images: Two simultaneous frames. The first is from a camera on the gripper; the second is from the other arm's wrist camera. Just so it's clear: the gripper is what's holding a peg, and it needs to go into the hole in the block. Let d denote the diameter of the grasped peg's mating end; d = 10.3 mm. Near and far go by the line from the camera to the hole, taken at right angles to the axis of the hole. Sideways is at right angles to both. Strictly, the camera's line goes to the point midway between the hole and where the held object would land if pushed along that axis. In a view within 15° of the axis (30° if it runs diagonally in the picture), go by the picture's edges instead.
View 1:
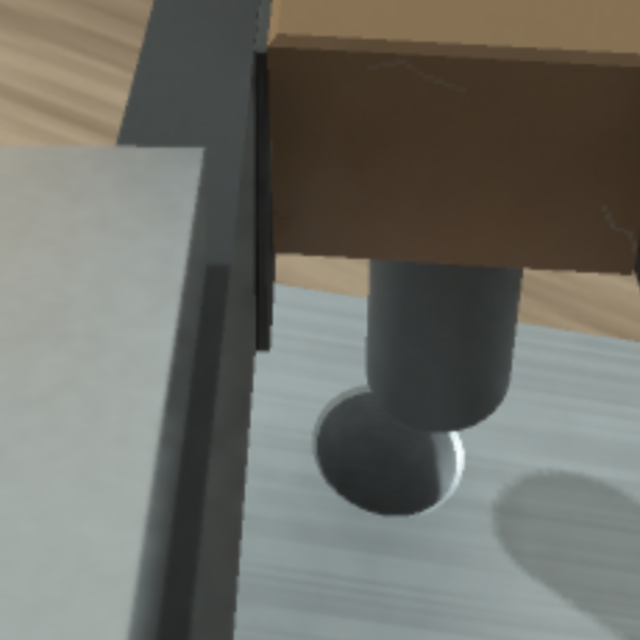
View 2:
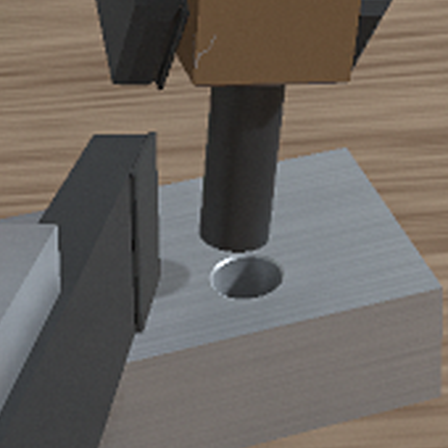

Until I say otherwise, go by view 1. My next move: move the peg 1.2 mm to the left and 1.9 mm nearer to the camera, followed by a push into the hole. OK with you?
No. Swing the peg's tail end 9 degrees to the right and 5 degrees further from the camera, pivoting on its leading end. Then make that move, and guide it straight in.
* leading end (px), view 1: (438, 369)
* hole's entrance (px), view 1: (388, 449)
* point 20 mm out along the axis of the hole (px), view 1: (448, 292)
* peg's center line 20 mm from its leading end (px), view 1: (450, 203)
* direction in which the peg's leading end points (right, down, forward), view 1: [0.01, 0.66, 0.75]
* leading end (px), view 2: (234, 234)
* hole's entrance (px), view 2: (246, 275)
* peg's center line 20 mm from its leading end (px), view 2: (246, 109)
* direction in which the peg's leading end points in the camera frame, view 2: [-0.10, 0.90, 0.43]
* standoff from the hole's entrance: 9.0 mm
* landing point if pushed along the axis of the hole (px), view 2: (238, 283)
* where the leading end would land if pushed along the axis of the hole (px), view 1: (411, 436)
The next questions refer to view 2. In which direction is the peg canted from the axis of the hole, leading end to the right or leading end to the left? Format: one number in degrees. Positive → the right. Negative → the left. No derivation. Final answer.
-9
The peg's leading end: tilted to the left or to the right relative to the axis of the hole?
left
